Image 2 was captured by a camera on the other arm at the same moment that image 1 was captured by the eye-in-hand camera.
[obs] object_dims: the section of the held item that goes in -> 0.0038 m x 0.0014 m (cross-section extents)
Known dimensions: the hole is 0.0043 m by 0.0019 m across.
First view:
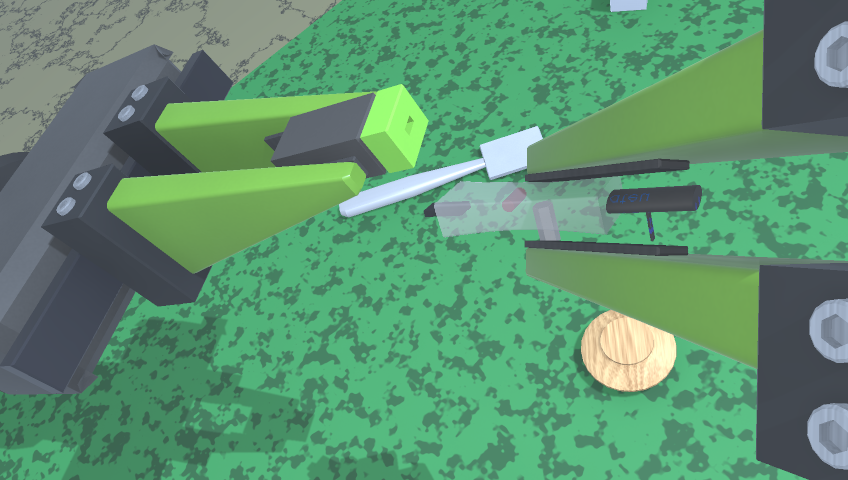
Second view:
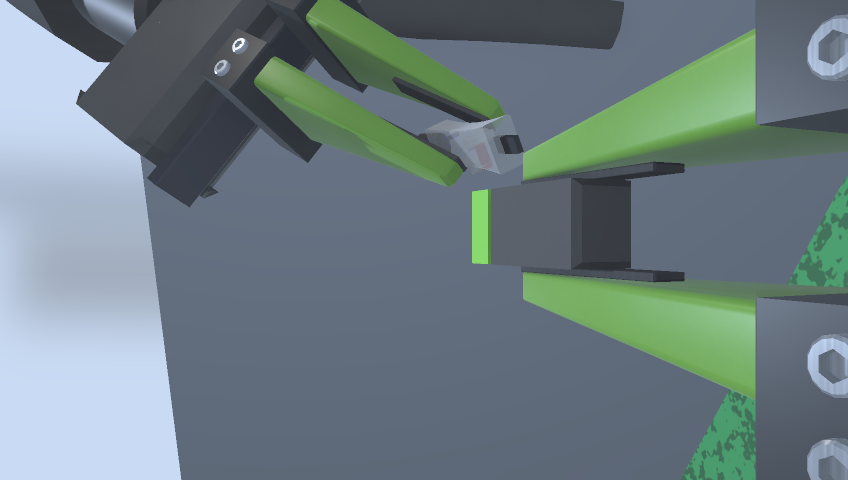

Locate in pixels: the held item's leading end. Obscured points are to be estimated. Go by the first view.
(428, 209)
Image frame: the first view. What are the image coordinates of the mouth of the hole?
(409, 125)
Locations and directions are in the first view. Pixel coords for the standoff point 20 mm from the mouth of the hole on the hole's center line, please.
(493, 103)
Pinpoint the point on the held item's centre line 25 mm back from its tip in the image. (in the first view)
(541, 204)
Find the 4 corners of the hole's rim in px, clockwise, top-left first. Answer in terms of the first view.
(409, 115), (414, 121), (409, 135), (404, 129)
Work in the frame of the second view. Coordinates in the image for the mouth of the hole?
(496, 227)
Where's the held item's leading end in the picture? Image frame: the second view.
(518, 144)
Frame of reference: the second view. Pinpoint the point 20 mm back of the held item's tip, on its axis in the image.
(475, 144)
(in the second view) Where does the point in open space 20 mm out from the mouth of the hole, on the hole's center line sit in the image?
(452, 229)
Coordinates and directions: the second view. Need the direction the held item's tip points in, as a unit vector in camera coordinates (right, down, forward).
[0.39, 0.13, -0.91]
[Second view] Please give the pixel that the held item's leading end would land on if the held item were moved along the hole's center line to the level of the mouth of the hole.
(531, 141)
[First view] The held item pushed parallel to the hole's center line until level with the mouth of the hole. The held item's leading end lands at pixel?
(409, 213)
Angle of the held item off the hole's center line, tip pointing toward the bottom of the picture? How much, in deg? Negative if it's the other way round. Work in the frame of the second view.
+7
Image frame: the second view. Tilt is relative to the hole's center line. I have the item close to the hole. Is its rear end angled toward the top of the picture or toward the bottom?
Top
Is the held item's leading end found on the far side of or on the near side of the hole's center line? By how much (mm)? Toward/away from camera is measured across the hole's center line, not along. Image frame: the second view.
10.6 mm to the far side
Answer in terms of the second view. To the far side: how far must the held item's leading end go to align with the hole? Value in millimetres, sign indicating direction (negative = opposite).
-10.6
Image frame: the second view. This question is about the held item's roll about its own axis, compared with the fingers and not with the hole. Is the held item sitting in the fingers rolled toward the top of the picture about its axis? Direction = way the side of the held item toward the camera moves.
yes
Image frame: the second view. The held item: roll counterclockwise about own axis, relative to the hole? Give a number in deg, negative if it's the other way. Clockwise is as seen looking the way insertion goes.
-27
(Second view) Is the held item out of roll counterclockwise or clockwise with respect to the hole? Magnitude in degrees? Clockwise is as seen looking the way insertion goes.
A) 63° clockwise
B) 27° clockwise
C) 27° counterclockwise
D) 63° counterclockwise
B
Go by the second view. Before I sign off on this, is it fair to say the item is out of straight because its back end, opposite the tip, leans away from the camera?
Yes
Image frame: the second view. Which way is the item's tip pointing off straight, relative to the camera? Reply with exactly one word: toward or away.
toward
